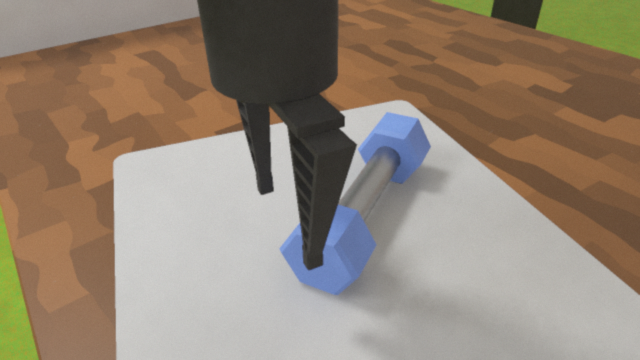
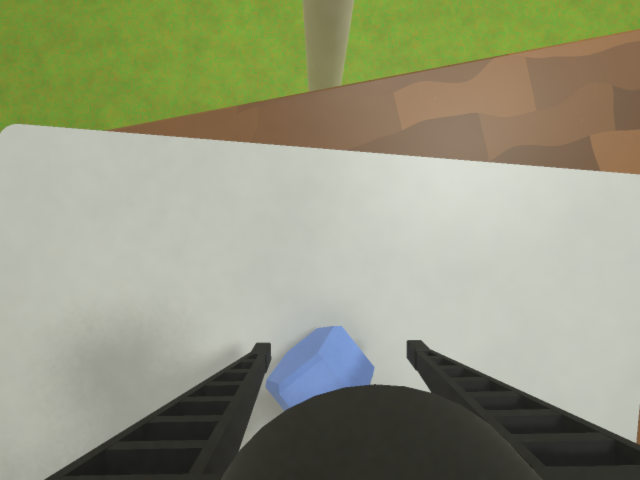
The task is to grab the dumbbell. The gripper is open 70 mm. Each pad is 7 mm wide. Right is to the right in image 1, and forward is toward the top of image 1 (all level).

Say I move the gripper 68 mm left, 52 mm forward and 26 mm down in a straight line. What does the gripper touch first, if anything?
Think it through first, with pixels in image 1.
Path of the gripper's tip: (287, 223) to (205, 205)
Height above the table: 48 mm to 21 mm
Nothing is in the way.
Answer: Nothing
